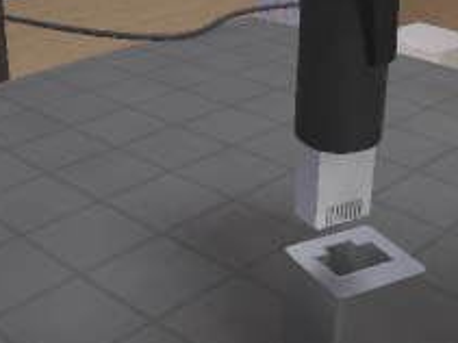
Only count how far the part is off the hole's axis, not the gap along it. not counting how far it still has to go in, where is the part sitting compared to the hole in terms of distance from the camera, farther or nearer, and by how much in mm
farther, 2.7 mm
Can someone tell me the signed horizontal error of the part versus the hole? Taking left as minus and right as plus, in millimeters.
-4.7 mm
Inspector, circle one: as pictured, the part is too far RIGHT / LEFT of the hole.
Left
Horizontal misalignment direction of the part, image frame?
left
